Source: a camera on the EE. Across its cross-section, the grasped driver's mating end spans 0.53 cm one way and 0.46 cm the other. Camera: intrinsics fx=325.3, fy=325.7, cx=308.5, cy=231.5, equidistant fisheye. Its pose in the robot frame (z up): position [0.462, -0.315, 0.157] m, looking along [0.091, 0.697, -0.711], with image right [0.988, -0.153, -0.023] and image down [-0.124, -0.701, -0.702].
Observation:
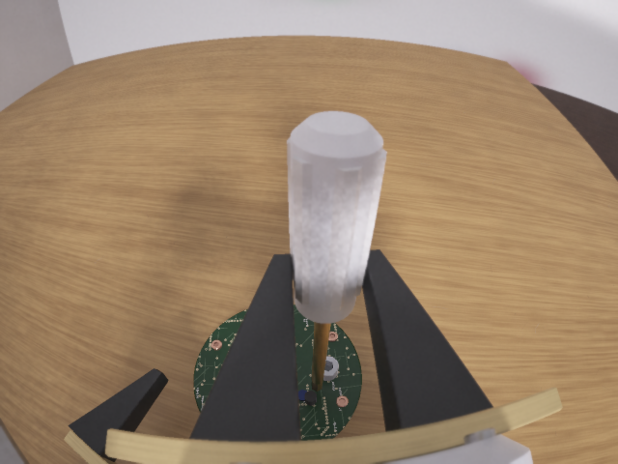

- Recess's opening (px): [327, 365]
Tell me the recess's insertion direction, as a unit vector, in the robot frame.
[0.00, 0.00, -1.00]
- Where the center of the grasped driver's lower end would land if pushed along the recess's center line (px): [316, 387]
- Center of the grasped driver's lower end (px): [316, 386]
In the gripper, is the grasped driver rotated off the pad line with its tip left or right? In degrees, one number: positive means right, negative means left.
-0.5
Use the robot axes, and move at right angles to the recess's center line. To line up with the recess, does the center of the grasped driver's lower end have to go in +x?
Yes
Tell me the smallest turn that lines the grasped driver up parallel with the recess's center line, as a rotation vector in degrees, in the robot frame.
[4, -3, 0]
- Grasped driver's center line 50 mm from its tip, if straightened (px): [316, 343]
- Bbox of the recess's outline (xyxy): [322, 360, 333, 371]
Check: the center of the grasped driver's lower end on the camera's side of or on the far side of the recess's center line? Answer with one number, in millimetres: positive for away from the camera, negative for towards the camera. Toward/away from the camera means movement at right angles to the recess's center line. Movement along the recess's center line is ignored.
-11.2
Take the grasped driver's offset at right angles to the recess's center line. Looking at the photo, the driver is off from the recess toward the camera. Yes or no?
Yes
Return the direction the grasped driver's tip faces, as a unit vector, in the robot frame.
[-0.05, -0.07, -1.00]
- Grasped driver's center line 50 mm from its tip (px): [321, 333]
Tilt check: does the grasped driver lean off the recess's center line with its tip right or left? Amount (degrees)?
Left, 2.0 degrees
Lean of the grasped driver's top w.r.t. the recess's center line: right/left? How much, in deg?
Right, 2.0 degrees
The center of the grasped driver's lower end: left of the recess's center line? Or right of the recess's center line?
Left
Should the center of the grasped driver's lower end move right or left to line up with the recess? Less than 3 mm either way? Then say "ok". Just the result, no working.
Right
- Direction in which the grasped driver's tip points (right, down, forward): [-0.02, 0.75, 0.66]
